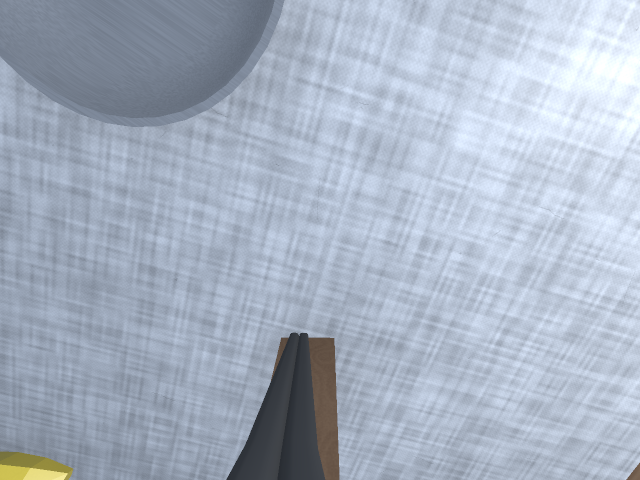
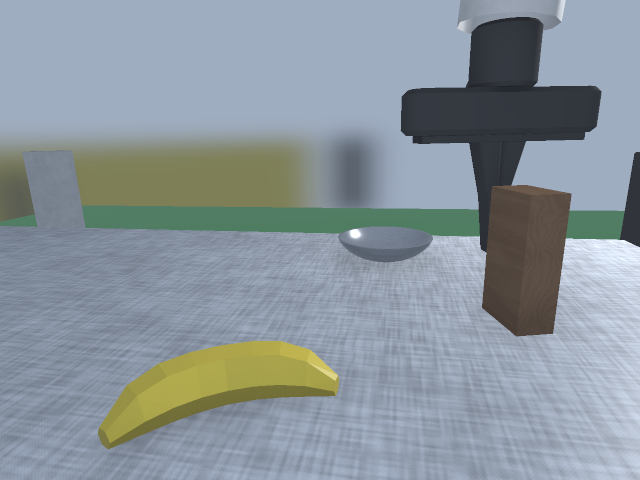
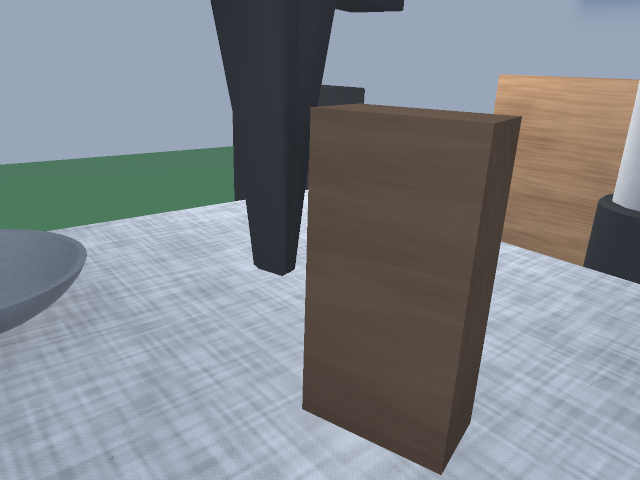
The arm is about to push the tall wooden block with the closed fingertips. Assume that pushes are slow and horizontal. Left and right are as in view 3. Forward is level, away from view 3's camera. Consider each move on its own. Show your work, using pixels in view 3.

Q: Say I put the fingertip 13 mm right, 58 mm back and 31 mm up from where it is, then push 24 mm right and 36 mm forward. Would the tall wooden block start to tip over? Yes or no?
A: Center of mass: (398, 280)
Path: (307, 244) to (388, 206)
The push is 73 mm up, and the edge of the base is 15 mm past the center of mass.
Tipping takes table friction over about 0.2, and most tables have more.
Answer: Yes

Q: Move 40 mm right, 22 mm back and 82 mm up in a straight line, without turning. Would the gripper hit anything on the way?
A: Path of the gripper's tip: (274, 269) to (418, 24)
Height above the table: 41 mm to 123 mm
After 30 mm, a finger hits the tall wooden block at (331, 106).
Answer: Yes.

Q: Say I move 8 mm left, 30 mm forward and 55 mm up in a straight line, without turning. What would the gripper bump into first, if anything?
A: Path of the gripper's tip: (274, 269) to (259, 105)
Height above the table: 41 mm to 97 mm
Nothing is in the way.
Answer: Nothing
